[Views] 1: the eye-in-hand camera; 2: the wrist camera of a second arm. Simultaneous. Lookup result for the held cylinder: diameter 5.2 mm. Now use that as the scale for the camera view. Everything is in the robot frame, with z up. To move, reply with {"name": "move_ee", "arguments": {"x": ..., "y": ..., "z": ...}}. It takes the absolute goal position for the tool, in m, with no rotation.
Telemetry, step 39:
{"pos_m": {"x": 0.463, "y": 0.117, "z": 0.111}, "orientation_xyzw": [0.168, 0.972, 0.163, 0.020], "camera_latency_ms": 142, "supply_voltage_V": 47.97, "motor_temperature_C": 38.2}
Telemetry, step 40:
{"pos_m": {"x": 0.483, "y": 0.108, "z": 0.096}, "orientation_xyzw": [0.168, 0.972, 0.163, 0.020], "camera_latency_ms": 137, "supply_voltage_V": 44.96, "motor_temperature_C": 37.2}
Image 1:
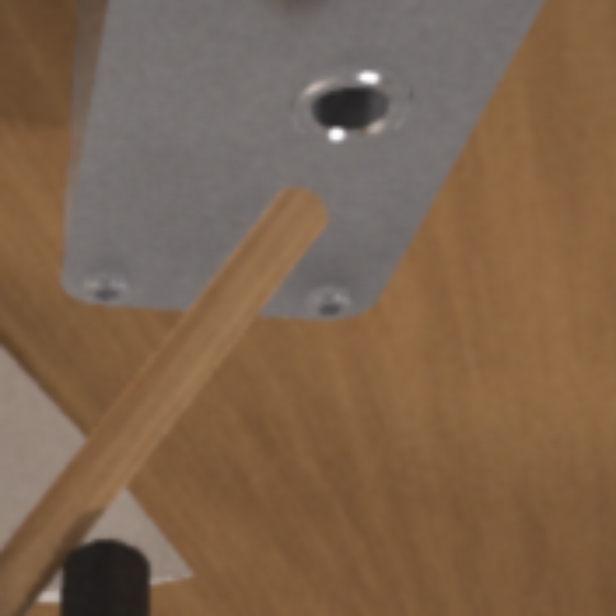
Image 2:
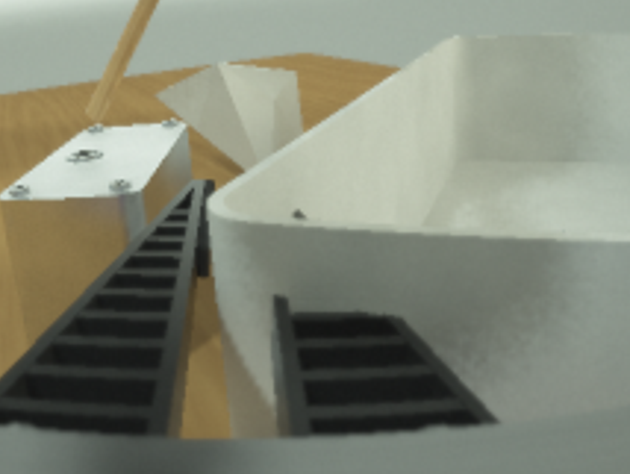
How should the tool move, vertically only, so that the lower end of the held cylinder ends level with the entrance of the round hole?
{"name": "move_ee", "arguments": {"x": 0.483, "y": 0.108, "z": 0.086}}
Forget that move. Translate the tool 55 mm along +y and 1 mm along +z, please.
{"name": "move_ee", "arguments": {"x": 0.483, "y": 0.163, "z": 0.097}}
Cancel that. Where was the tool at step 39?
{"x": 0.463, "y": 0.117, "z": 0.111}
